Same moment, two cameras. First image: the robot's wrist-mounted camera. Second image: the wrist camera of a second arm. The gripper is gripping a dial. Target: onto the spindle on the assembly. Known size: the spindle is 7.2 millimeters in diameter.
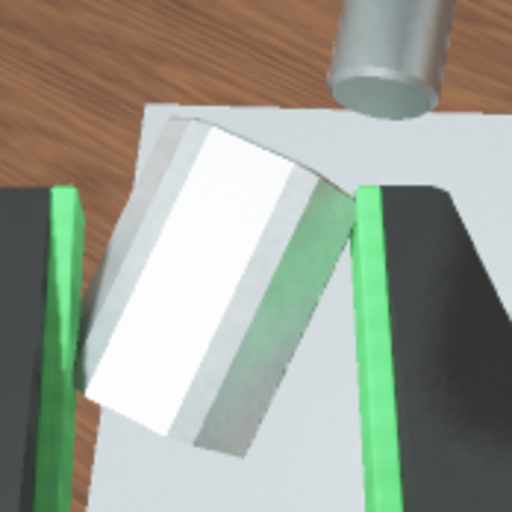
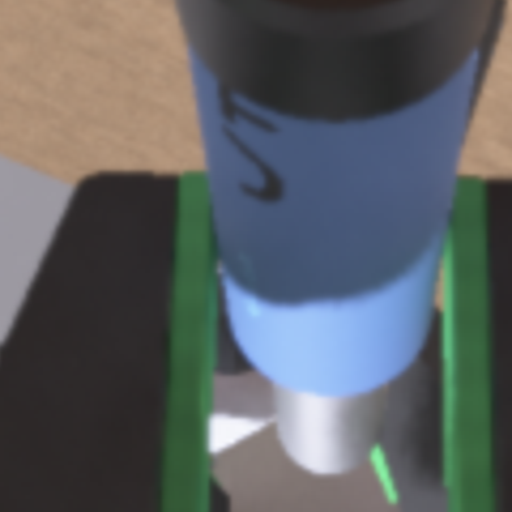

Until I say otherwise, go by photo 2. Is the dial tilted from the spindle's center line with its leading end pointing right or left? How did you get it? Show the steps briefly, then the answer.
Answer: Leading end at (229, 323)
10 mm back along its center line: (204, 346)
If it were straight, that would be at (237, 370)
The difference has a component of 30.3 px left
At about 12.83 px/mm, that's 30.3 / 12.83 = 2.4 mm
Its tail end leans asin(2.4 / 10) = 14° that way, so its leading end points right
So: right

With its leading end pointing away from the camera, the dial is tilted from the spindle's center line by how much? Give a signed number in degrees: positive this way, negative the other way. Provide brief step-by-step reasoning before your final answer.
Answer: Leading end at (229, 323)
10 mm back along its center line: (204, 346)
If it were straight, that would be at (237, 370)
The difference has a component of 24.9 px away from the camera
At about 11.96 px/mm, that's 24.9 / 11.96 = 2.1 mm
Its tail end leans asin(2.1 / 10) = 12° that way, so its leading end points toward the camera
So: -12

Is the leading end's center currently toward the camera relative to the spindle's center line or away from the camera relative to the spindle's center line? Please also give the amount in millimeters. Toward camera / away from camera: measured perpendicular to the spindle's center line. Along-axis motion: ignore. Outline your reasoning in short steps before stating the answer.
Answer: Photo 2: leading end at (229, 323), spindle at (330, 424)
Photo 1: leading end at (266, 160), spindle at (381, 99)
Let g be the gap along the axis, d the offset away from photo 2's camera, and s the offset to the right in photo 2
s ≈ -6.5 mm
In photo 2 it looks -7.3 mm out along the axis: 0.3 g - 0.95 d - 0.1 s = -7.3
In photo 1 it looks 5.6 mm out along the axis: 0.91 g + 0.4 d + 0.04 s = 5.6
Solving: g = 2.4 mm, d = 9.1 mm
So: away, 9.1 mm
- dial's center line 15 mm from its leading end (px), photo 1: (177, 349)
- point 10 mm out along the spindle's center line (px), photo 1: (353, 247)
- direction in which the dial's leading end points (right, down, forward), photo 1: [0.43, -0.90, 0.00]
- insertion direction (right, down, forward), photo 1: [0.20, -0.96, 0.21]
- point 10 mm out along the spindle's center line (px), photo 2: (330, 465)
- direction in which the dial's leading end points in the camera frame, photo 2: [0.29, -0.16, -0.94]
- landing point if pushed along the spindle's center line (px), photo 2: (227, 311)
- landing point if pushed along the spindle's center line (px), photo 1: (272, 129)

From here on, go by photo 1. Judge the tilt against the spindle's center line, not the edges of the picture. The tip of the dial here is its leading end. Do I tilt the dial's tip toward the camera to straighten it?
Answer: No.

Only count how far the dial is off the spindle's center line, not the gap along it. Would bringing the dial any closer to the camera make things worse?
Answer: No
